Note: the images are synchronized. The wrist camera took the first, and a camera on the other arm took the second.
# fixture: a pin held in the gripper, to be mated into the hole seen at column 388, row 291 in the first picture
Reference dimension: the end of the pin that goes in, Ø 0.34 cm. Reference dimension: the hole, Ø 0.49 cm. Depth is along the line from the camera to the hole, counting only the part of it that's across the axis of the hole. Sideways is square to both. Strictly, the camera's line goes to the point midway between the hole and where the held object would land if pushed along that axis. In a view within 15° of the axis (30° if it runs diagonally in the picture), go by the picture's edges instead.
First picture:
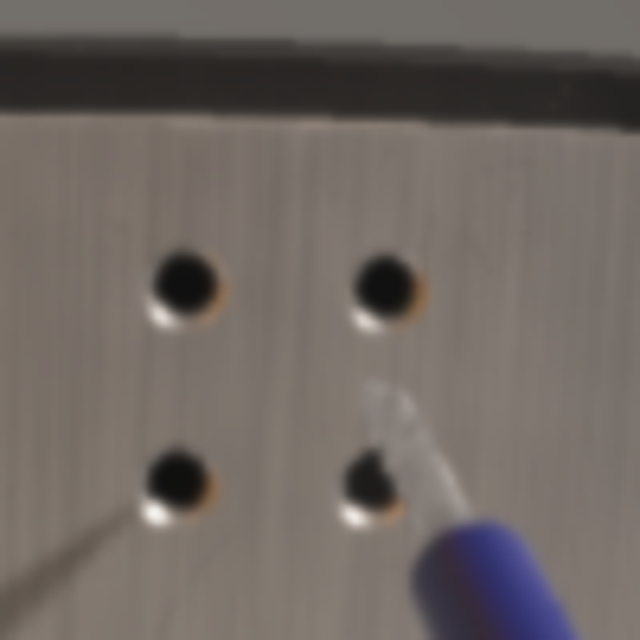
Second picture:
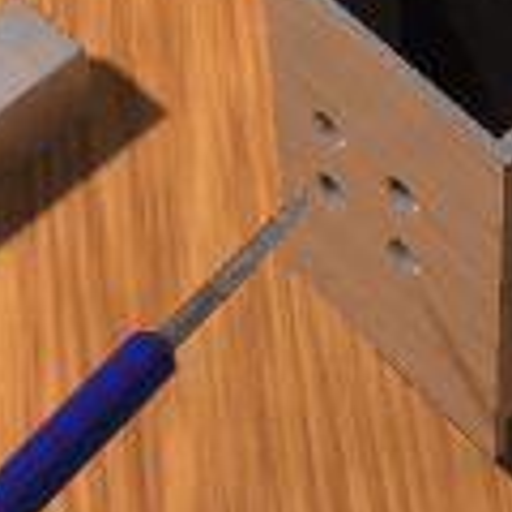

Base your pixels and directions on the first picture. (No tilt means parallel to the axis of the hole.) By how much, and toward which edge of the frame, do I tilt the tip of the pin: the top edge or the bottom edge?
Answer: 8° toward the bottom edge
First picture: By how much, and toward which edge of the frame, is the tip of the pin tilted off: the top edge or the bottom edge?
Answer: 8° toward the top edge
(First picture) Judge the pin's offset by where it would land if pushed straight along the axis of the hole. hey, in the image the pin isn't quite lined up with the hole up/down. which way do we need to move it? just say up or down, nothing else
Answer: up
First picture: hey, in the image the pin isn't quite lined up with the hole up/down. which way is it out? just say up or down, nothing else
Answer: down
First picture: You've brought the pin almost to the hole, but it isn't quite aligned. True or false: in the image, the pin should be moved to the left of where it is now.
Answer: False
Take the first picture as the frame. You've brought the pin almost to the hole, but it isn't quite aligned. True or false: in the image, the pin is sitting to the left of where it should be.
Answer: True
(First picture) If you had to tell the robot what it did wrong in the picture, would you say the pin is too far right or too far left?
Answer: I'd say it's too far left.
